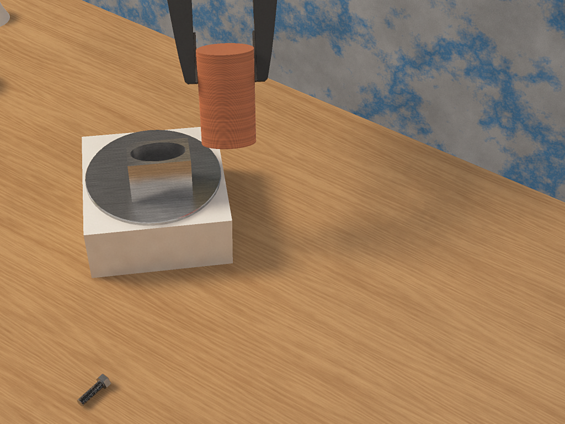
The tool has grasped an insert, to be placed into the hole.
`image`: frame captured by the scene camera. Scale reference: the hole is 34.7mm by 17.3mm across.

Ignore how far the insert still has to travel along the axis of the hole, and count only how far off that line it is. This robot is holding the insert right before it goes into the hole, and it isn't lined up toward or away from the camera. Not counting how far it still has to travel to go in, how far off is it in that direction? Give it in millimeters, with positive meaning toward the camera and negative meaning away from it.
-2.5 mm

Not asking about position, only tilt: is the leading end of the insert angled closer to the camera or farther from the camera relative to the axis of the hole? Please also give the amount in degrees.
12° closer

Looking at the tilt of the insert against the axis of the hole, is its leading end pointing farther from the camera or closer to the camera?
closer
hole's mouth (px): x=158, y=151
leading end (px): x=229, y=142
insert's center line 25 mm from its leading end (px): x=227, y=107
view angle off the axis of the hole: 48°
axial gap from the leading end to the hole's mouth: 0.28 cm
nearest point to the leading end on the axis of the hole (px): x=157, y=148
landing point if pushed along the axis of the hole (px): x=229, y=145
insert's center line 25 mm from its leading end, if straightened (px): x=228, y=111
